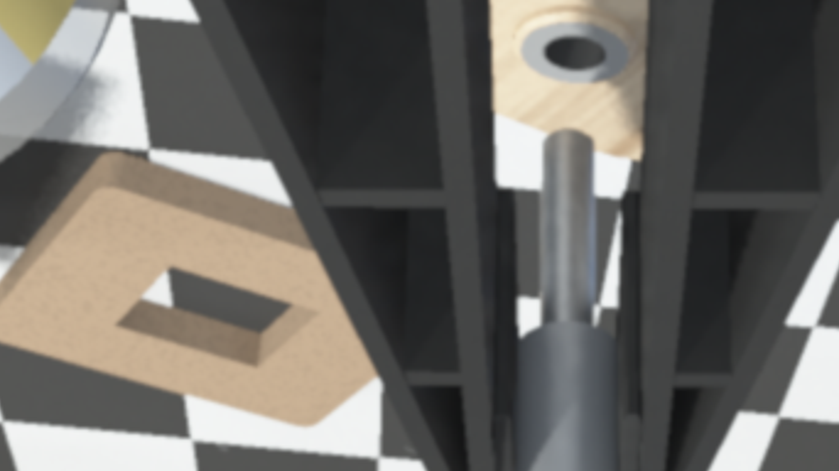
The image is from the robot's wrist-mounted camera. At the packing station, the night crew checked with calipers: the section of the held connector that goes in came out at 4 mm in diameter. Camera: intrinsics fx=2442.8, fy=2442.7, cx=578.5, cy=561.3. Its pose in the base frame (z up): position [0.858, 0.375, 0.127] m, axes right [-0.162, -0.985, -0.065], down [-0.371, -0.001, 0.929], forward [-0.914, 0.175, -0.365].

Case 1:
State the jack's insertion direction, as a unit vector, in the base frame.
[0.00, 0.00, -1.00]
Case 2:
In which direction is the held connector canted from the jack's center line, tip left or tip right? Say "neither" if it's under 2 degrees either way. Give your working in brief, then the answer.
Tip at (568, 138)
20 mm back along its center line: (567, 371)
If it were straight, that would be at (550, 379)
The difference has a component of 16.6 px right
At about 13.95 px/mm, that's 16.6 / 13.95 = 1.2 mm
Its rear end leans asin(1.2 / 20) = 3° that way, so its tip points left
Answer: Left
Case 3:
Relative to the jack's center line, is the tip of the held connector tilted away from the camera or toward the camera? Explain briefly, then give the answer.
If it were straight, the held connector would be seen about 59° from end-on
It's seen about 55° from end-on
Its rear end leans 59 - 55 = 4° toward the camera, so its tip points away from the camera
Answer: Away
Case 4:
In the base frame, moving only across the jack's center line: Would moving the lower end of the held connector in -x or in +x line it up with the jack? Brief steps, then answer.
Move right ≈ 0.0 mm, along [-0.21, -0.98, 0.00]
Move away from the camera ≈ -2.6 mm, along [-0.98, 0.21, 0.00]
x: 0.0 × -0.21 + -2.6 × -0.98 = 2.5 mm
Answer: +x
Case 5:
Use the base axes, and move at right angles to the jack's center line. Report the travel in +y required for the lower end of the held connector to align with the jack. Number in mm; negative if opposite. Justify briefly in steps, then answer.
Move right ≈ 0.0 mm, along [-0.21, -0.98, 0.00]
Move away from the camera ≈ -2.6 mm, along [-0.98, 0.21, 0.00]
y: 0.0 × -0.98 + -2.6 × 0.21 = -0.5 mm
Answer: -0.5
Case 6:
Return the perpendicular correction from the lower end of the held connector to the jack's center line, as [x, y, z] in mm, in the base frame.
[2.6, -0.5, 0.0]
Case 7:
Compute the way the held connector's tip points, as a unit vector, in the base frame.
[-0.05, 0.07, -1.00]
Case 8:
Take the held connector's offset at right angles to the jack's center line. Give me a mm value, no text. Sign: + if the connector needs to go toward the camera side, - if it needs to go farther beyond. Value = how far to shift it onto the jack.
2.6
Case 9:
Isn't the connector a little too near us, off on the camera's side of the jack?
No
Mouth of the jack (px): (574, 53)
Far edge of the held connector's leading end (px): (567, 149)
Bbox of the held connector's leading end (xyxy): [550, 127, 587, 149]
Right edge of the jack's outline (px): (606, 55)
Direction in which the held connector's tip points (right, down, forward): [0.00, -0.91, 0.42]
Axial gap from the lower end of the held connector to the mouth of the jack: 5.8 mm
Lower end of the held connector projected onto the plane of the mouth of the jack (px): (573, 72)
